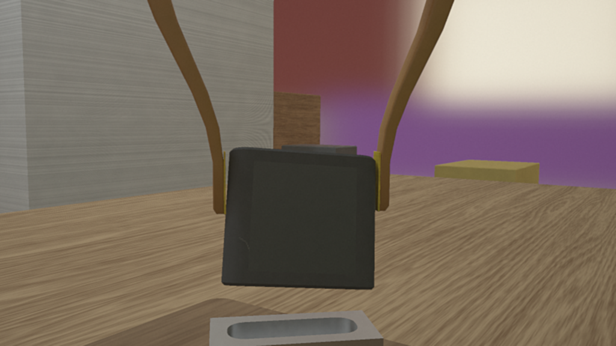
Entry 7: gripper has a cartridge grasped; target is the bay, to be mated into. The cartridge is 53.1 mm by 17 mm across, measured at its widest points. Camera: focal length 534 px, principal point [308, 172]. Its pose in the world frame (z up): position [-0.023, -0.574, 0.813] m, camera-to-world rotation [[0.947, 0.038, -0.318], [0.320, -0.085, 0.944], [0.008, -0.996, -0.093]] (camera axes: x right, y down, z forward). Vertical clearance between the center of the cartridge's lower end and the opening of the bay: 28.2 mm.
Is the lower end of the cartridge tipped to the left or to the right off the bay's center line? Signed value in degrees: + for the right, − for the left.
-2
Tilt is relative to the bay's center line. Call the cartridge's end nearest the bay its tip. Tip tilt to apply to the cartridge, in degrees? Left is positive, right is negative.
-2°
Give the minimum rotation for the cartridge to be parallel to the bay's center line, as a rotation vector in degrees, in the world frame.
[16, 4, 0]
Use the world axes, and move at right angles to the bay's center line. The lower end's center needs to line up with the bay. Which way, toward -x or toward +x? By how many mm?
-x, 13.7 mm
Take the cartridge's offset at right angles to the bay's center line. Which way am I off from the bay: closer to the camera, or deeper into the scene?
Closer to the camera.
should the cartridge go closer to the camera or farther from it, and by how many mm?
farther from the camera, 34.9 mm
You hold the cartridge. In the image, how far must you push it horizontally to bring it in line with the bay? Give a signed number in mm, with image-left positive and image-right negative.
+1.9 mm
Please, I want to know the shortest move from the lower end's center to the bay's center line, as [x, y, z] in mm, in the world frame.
[-13.7, 32.2, 0.0]
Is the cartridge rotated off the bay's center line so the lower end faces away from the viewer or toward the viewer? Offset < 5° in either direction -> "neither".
toward
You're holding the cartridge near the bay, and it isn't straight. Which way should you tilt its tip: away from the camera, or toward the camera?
away
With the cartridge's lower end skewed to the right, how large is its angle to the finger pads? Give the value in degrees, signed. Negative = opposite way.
-4
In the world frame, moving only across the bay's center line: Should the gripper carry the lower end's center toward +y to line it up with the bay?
yes
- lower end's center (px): [298, 287]
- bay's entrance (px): [292, 327]
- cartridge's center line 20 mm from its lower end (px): [300, 229]
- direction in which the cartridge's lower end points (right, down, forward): [-0.03, 0.98, -0.19]
